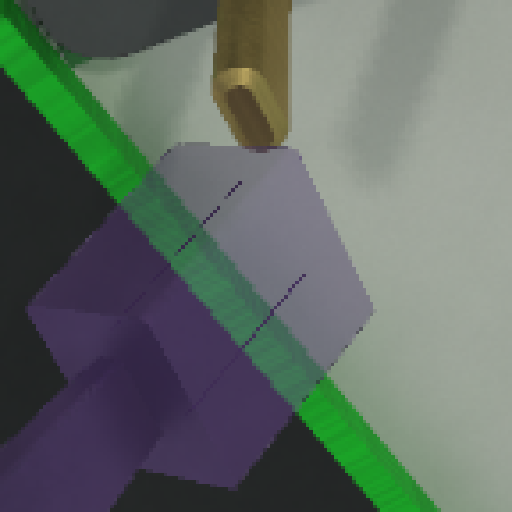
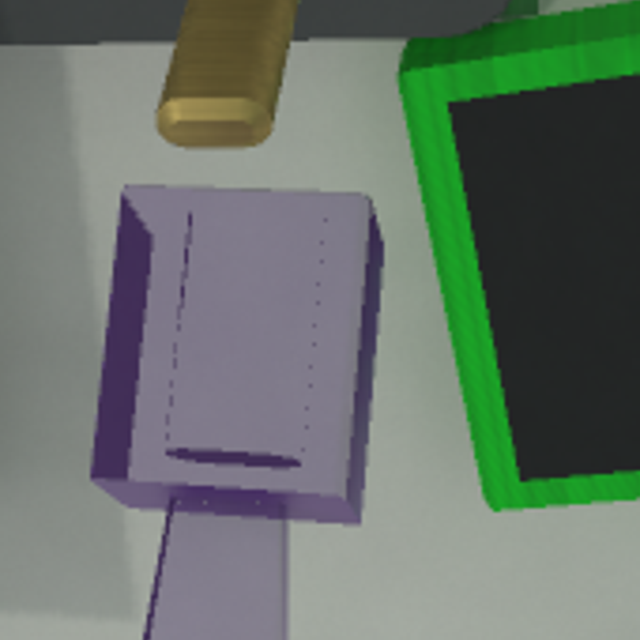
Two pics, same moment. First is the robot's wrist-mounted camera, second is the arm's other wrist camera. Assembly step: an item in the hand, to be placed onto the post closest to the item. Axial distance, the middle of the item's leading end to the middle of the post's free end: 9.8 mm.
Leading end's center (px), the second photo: [257, 216]
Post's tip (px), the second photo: [211, 133]
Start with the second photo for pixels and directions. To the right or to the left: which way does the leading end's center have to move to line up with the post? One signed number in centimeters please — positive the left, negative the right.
0.46
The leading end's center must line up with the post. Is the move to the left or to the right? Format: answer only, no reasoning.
Left
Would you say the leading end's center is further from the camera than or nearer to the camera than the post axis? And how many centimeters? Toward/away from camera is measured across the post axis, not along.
Nearer, 0.15 cm
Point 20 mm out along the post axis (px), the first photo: [243, 257]
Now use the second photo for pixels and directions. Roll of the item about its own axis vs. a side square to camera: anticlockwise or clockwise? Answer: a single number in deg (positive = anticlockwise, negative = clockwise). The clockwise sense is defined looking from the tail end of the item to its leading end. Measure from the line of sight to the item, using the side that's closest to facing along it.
10
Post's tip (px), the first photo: [249, 117]
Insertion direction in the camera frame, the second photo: [0.17, -0.73, 0.66]
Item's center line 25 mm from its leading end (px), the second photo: [223, 564]
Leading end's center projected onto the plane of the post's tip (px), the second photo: [274, 130]
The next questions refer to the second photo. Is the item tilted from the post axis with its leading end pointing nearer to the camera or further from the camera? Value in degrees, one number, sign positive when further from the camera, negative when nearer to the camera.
-32
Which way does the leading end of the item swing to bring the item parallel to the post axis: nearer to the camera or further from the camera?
Further
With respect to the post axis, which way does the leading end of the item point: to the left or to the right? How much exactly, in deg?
Left, 7 degrees
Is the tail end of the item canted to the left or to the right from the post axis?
Right
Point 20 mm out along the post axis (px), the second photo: [167, 314]
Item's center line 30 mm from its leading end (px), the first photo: [58, 480]
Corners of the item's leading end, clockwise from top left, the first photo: [170, 141], [298, 144], [380, 313], [252, 299]
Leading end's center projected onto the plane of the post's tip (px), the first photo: [275, 160]
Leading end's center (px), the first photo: [273, 226]
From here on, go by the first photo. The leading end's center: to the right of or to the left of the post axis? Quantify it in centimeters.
Right, 0.22 cm
